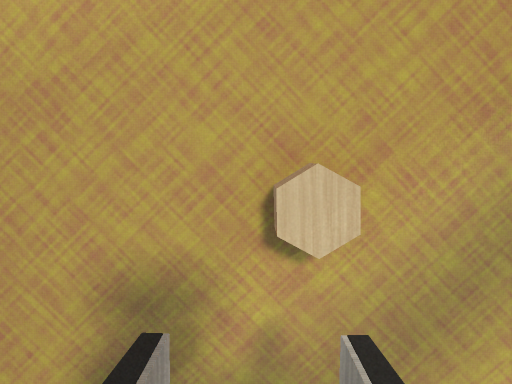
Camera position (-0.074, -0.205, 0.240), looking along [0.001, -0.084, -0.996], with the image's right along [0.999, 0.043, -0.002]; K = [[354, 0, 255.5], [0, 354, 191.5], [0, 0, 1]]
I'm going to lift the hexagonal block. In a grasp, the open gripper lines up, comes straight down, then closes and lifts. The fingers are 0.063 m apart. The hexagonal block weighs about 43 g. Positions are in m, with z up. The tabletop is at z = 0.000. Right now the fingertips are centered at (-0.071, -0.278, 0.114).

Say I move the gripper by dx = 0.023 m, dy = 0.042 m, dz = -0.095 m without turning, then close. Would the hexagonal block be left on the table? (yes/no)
yes
